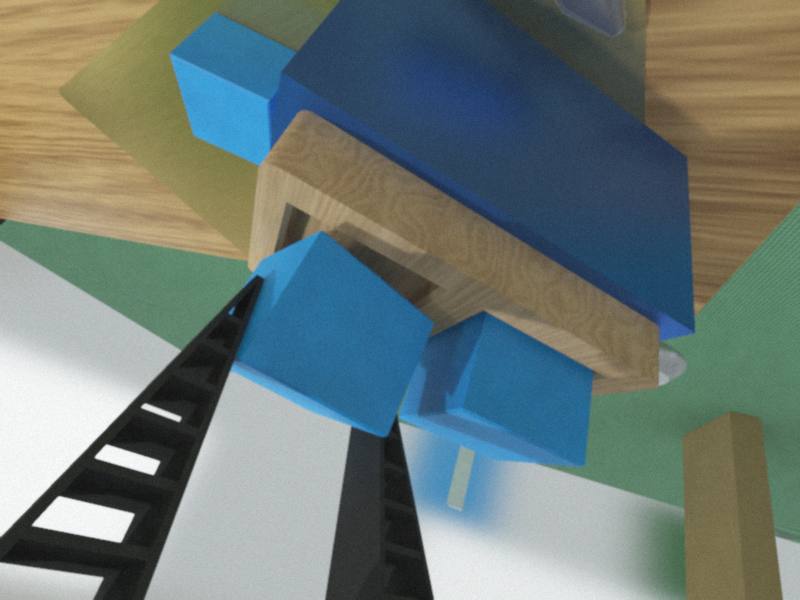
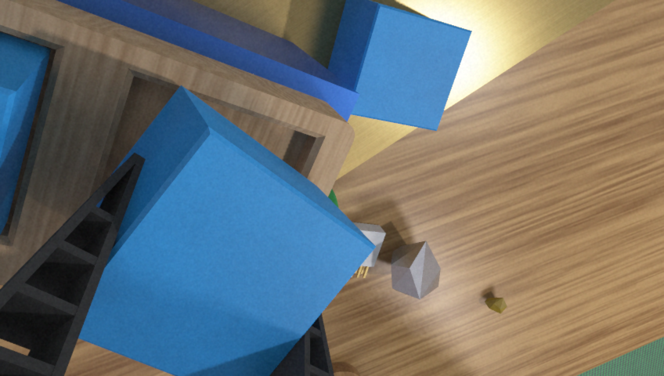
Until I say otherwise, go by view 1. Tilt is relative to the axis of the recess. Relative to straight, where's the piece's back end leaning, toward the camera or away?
It's leaning away from the camera.
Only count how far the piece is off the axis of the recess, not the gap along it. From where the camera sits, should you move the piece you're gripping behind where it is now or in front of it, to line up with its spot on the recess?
Behind
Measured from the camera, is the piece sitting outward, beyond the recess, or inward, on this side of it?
Inward
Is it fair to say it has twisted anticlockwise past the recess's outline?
No
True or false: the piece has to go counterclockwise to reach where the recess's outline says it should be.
True.
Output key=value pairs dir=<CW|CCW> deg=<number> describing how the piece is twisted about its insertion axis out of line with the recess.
dir=CW deg=19
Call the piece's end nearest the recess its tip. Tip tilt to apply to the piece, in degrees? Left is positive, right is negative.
+3°
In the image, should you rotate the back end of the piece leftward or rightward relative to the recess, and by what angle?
Rightward, 3°
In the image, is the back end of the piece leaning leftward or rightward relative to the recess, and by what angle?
Leftward, 3°
